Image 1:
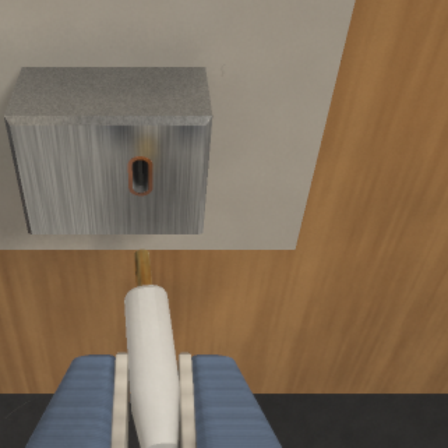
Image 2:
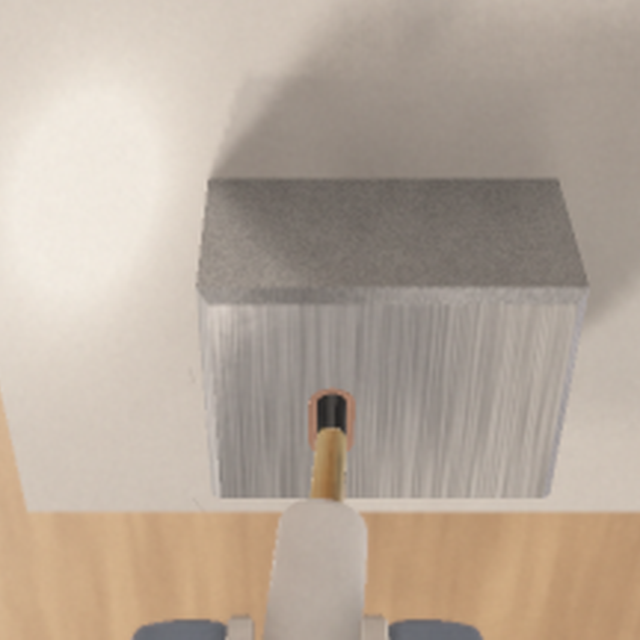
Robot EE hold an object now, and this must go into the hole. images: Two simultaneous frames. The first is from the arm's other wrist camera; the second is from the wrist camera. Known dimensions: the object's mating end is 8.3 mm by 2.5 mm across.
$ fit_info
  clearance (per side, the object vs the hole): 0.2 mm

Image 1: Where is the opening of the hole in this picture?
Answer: (140, 176)
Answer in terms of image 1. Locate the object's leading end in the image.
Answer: (141, 262)
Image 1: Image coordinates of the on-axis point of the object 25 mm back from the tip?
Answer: (159, 438)
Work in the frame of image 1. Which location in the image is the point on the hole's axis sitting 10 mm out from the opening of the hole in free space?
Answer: (139, 224)
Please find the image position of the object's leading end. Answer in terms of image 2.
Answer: (331, 458)
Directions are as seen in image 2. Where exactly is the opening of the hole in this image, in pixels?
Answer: (331, 422)
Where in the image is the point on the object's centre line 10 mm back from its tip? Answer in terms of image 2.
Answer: (319, 578)
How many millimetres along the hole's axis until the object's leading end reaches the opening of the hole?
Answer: 10.3 mm
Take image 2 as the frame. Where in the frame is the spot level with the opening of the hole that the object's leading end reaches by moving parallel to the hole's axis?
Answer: (329, 354)
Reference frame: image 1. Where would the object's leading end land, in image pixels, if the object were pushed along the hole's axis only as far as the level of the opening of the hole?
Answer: (142, 212)
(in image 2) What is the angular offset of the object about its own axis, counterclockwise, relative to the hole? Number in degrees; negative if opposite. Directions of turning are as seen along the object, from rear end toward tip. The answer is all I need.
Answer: 0
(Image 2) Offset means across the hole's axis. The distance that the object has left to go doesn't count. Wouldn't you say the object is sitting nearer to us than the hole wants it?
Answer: Yes
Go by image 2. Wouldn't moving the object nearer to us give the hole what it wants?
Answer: No
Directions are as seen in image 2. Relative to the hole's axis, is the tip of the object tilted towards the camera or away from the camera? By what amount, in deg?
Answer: away, 2 deg
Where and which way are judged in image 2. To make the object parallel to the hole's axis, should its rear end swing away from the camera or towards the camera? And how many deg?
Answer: away, 2 deg
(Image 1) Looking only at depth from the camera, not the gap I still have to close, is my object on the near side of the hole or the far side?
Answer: It's on the far side.
